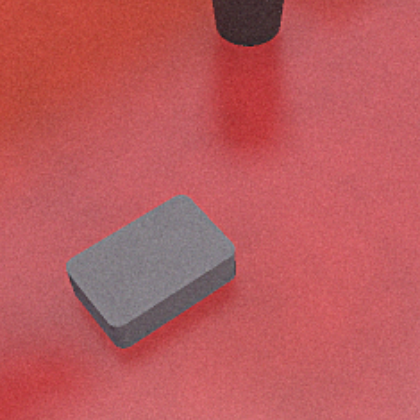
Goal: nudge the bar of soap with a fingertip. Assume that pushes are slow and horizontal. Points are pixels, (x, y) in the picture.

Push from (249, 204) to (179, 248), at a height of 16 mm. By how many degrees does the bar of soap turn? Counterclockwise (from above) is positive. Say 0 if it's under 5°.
0
